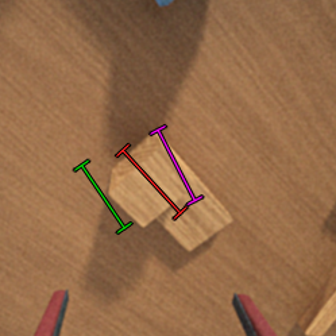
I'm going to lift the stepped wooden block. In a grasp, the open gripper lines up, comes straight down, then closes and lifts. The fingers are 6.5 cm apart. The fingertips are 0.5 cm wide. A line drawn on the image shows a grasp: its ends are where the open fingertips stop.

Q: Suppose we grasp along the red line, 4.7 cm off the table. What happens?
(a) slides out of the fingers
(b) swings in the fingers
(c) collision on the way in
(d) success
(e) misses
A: d
